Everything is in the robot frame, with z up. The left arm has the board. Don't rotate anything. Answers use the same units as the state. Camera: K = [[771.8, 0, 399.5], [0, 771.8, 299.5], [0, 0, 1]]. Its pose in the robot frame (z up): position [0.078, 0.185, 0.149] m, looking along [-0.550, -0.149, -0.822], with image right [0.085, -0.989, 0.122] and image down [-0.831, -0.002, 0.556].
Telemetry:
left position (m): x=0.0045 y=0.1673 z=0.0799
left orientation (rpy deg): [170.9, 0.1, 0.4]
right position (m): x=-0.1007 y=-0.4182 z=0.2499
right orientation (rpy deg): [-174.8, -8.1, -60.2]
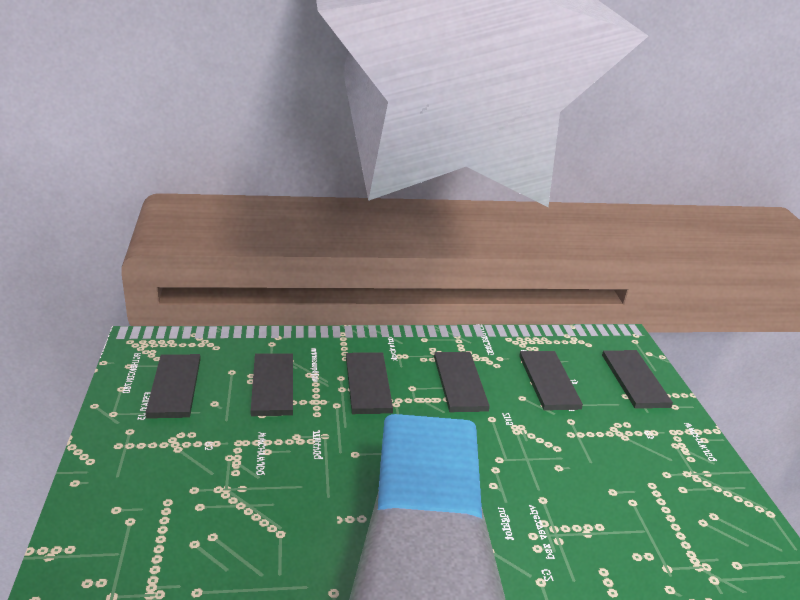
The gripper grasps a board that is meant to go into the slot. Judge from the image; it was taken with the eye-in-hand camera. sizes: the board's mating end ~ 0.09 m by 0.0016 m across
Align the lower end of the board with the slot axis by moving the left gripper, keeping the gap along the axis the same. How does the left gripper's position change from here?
x=-0.0059 y=-0.0052 z=0.0000
